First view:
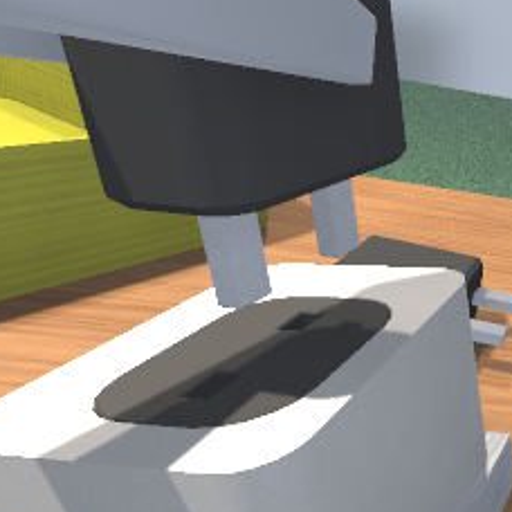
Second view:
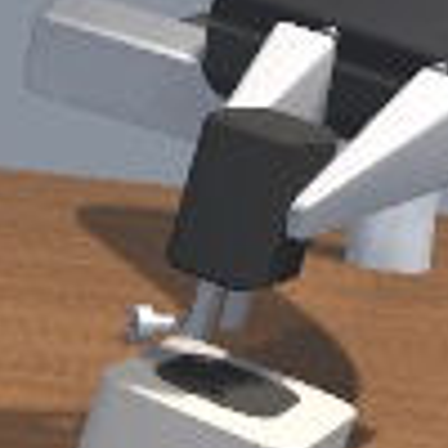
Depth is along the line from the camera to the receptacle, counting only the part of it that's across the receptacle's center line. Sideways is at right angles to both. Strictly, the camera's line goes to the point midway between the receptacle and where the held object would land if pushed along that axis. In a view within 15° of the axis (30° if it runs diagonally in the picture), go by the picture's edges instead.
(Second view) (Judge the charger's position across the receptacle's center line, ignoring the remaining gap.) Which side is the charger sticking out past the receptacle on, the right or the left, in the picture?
left

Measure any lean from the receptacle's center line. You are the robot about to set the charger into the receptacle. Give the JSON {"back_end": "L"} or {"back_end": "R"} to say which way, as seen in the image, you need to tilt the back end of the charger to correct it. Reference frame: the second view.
{"back_end": "R"}

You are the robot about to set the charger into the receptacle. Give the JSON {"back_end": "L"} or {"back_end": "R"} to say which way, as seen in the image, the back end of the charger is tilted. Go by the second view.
{"back_end": "L"}

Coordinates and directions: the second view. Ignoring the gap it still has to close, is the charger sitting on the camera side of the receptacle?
Yes

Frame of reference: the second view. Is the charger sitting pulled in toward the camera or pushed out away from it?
Pulled in toward the camera, 2 mm.

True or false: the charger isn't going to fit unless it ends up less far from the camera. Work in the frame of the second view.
False
